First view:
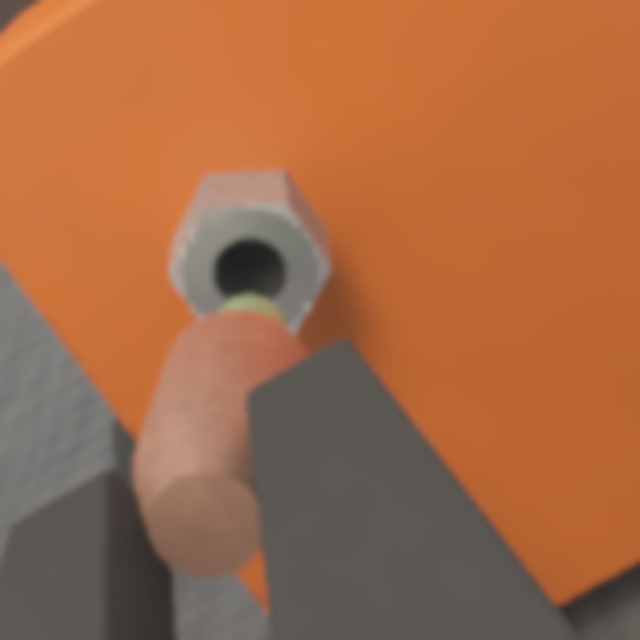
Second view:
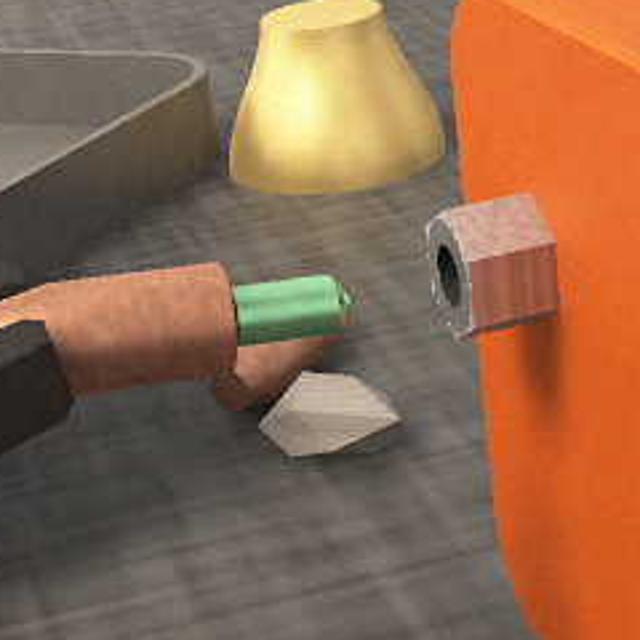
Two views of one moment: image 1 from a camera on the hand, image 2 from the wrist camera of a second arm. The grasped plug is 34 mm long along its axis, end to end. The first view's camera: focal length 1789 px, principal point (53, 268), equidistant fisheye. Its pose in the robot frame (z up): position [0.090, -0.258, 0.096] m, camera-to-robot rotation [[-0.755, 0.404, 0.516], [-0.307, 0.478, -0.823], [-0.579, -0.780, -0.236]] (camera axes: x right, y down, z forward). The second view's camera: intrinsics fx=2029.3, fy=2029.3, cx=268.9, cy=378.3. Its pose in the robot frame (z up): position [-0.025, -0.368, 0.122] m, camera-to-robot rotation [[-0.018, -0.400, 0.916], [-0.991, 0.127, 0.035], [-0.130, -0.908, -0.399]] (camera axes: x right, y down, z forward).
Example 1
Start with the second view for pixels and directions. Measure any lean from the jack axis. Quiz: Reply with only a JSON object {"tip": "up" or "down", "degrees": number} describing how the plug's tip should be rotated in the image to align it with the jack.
{"tip": "up", "degrees": 5}
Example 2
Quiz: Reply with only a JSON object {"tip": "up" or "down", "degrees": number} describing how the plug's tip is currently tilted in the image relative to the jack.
{"tip": "down", "degrees": 5}
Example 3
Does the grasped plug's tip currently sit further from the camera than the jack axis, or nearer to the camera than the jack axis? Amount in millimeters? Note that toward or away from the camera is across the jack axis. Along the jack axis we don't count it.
0.1 mm further
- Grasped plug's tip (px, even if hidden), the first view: (250, 327)
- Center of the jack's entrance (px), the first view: (249, 272)
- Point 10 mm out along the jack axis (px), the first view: (249, 321)
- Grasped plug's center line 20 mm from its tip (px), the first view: (227, 432)
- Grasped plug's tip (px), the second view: (340, 303)
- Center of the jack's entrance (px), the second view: (449, 276)
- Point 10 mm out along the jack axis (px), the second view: (347, 299)
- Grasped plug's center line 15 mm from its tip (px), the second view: (180, 324)
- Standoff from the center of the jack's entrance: 10.7 mm
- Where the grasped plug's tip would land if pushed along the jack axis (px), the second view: (449, 278)
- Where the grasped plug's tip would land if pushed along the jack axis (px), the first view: (251, 274)
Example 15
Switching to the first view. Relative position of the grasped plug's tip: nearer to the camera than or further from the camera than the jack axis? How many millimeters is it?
0.2 mm further
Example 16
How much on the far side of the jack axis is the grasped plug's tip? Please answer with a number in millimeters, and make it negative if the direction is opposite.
0.2
